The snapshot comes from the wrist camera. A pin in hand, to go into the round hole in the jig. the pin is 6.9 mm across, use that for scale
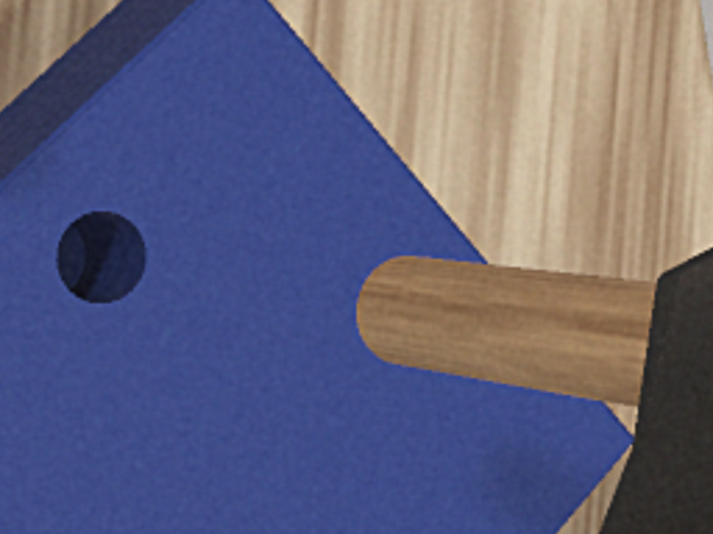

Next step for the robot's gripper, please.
Tilt the pin's back end 2.6 deg up in the image, pivoting on its tip. Move the pin 3.0 mm up in the image and 1.2 mm toward the camera. Then guide it straight in.
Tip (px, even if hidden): (399, 309)
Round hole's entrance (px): (101, 257)
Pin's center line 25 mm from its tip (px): (616, 340)
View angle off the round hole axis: 20.5 deg
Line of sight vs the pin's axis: 28.9 deg
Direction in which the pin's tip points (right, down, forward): [-0.60, -0.01, 0.80]
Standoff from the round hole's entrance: 49.4 mm
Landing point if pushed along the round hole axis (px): (115, 295)
